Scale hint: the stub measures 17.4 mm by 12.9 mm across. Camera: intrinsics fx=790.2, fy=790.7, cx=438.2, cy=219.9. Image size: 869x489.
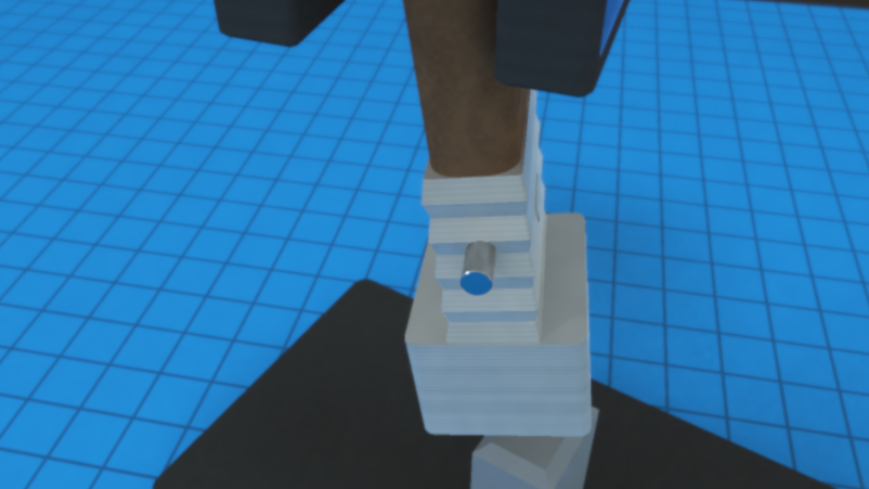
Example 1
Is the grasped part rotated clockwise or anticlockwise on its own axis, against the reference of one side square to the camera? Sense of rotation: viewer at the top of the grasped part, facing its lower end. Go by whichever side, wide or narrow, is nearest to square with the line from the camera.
Clockwise

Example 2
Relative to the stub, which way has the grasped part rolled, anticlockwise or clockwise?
Anticlockwise

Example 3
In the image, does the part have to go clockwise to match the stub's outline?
Yes.

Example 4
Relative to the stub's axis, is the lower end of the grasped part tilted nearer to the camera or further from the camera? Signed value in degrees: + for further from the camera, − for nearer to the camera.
-3

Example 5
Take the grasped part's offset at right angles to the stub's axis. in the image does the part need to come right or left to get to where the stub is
right

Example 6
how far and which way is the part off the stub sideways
5 mm left

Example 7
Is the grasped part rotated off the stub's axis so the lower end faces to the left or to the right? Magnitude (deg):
Right, 9 deg

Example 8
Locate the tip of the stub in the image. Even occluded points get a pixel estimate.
(538, 423)

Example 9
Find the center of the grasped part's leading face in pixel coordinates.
(512, 362)

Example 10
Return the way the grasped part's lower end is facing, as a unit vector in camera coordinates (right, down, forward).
[0.14, 0.81, 0.56]

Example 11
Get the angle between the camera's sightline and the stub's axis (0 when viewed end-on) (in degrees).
37 deg

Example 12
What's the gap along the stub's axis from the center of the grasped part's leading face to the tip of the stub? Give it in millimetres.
13 mm

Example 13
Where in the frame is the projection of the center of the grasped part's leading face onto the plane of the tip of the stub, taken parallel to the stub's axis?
(507, 419)

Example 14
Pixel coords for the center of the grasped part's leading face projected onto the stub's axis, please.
(545, 366)
